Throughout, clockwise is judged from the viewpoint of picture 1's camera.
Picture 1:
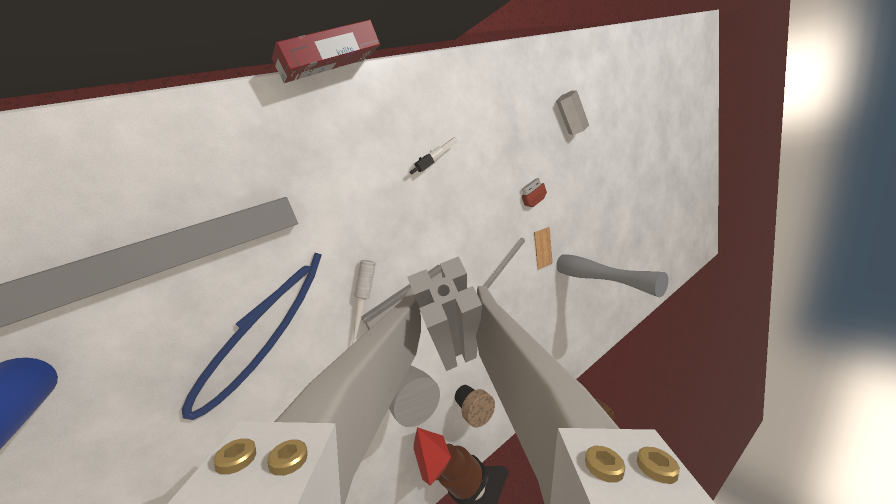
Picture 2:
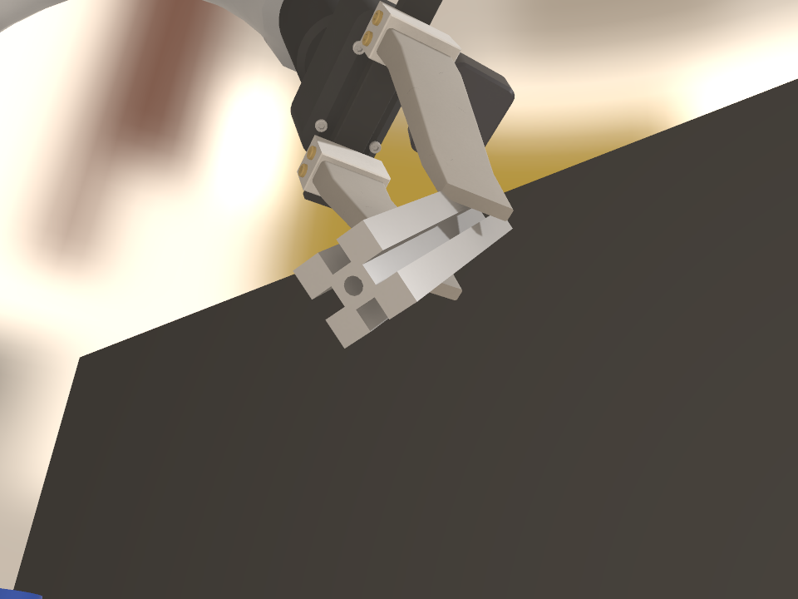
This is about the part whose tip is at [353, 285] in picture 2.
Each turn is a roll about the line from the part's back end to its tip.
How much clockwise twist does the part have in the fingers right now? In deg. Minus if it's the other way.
-23
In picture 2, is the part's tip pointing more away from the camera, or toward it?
toward
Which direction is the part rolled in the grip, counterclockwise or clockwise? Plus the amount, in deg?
counterclockwise, 23°
